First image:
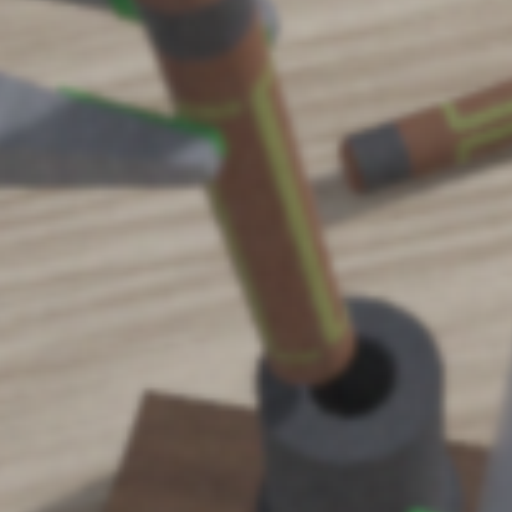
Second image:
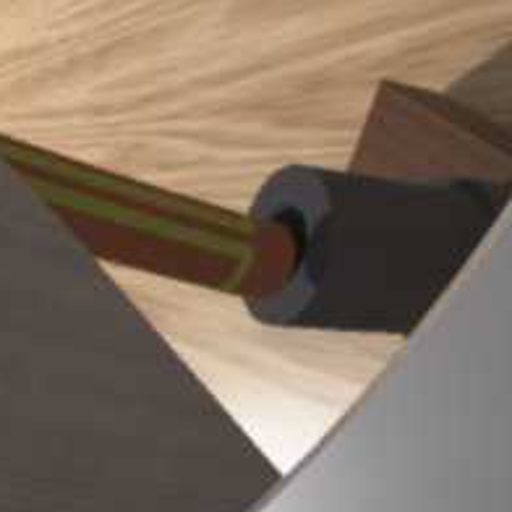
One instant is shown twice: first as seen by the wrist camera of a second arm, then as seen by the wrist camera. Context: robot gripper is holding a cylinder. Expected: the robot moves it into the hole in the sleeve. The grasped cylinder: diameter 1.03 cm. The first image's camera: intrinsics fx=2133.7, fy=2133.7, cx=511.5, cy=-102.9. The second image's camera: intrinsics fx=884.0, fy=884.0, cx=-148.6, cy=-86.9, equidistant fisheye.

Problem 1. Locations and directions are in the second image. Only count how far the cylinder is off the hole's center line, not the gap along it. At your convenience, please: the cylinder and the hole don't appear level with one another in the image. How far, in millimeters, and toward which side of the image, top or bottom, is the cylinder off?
Toward the bottom, 3 mm
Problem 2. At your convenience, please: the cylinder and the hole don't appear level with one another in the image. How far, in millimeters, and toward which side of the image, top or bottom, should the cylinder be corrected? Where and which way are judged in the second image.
Toward the top, 3 mm
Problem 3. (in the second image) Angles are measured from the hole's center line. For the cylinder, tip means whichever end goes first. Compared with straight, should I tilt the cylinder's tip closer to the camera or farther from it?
Closer to the camera.
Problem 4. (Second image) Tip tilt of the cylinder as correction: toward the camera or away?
As correction, the tip should be tilted 6.1° toward the camera.
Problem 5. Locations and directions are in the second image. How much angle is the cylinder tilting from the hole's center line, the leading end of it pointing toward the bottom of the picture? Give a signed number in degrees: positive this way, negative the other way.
6.2
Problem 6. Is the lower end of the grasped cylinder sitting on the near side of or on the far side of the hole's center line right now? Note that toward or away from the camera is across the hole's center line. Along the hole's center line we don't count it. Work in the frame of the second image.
near side
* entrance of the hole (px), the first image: (349, 376)
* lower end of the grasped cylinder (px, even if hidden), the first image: (310, 348)
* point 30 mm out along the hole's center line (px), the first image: (337, 226)
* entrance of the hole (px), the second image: (281, 244)
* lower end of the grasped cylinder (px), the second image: (274, 264)
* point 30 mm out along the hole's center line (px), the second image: (82, 213)
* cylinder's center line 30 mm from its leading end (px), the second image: (83, 208)
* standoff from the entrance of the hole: 3 mm
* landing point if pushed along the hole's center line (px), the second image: (294, 266)
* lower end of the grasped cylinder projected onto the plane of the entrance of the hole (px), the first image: (311, 362)
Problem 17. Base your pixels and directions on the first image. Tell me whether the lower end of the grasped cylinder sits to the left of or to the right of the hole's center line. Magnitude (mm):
left, 4 mm
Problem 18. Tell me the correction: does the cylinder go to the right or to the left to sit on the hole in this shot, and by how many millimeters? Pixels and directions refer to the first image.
To the right, 4 millimeters
